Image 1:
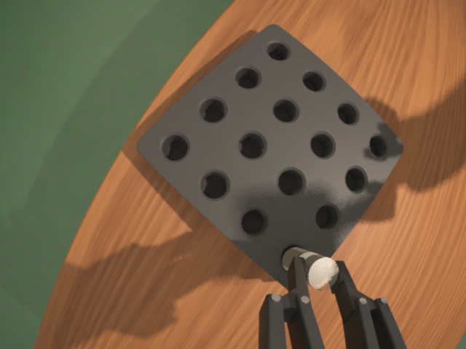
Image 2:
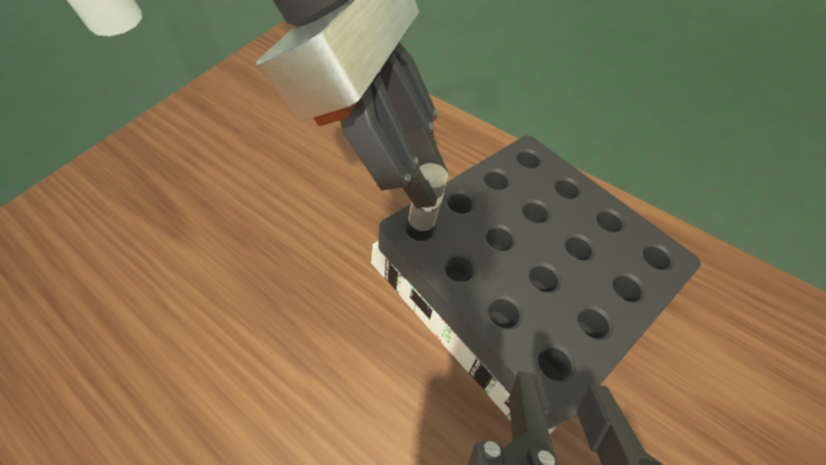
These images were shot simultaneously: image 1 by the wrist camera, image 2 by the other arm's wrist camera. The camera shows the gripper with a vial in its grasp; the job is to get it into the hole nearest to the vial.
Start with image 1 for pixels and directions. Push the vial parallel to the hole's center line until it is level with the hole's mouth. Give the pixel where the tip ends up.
(291, 258)
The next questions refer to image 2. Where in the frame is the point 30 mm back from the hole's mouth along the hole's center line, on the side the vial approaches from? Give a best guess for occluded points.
(424, 202)
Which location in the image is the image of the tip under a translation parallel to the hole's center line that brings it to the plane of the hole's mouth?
(420, 225)
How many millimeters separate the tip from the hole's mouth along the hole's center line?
7.1 mm
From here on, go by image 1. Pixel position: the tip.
(294, 259)
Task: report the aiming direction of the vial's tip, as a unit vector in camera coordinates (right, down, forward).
[-0.12, 0.15, 0.98]
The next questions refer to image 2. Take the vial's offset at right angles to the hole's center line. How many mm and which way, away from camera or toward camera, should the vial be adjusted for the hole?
2.3 mm toward the camera.
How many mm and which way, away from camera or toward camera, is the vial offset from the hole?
2.3 mm away from the camera.
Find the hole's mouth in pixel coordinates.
(420, 228)
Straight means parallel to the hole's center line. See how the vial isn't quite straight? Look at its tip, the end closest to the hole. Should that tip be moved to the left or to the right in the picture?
Right
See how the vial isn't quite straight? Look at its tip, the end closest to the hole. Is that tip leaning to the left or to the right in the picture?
Left
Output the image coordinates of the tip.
(421, 220)
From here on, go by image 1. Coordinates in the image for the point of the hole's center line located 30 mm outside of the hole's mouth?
(307, 266)
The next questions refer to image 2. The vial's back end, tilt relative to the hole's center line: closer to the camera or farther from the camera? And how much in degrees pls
closer, 3 degrees
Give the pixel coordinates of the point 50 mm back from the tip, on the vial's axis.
(432, 176)
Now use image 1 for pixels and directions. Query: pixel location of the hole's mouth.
(294, 258)
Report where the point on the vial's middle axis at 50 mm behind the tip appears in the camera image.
(323, 273)
